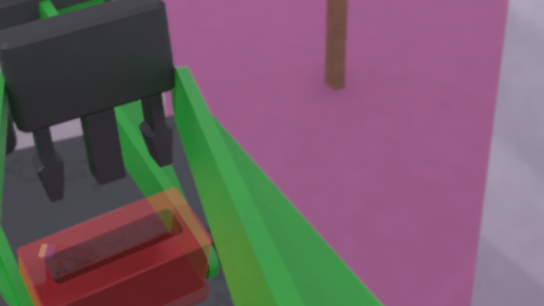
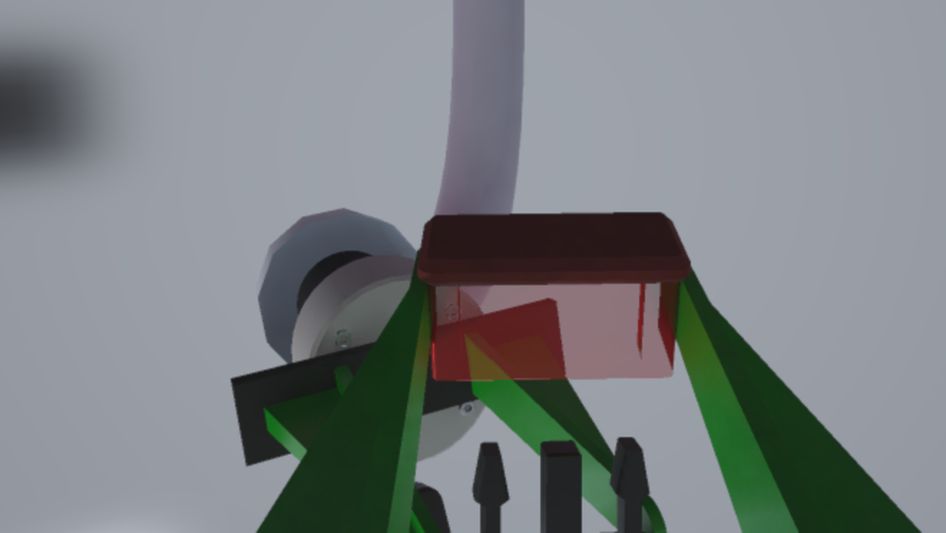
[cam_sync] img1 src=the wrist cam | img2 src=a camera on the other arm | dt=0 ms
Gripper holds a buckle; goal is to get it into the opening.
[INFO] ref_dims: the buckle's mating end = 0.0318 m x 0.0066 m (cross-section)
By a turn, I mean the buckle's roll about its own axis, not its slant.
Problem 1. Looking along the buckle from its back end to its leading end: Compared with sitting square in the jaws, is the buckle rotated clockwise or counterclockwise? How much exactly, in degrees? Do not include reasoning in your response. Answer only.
14° counterclockwise

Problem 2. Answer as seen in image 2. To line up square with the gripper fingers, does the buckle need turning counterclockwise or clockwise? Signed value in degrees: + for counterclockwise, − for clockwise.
+14

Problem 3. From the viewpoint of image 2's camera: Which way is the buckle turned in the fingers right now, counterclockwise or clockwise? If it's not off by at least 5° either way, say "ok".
Clockwise

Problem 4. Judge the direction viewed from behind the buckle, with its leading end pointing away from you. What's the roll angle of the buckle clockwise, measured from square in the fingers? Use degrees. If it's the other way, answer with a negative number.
-14

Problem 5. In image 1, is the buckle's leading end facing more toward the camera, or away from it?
Away
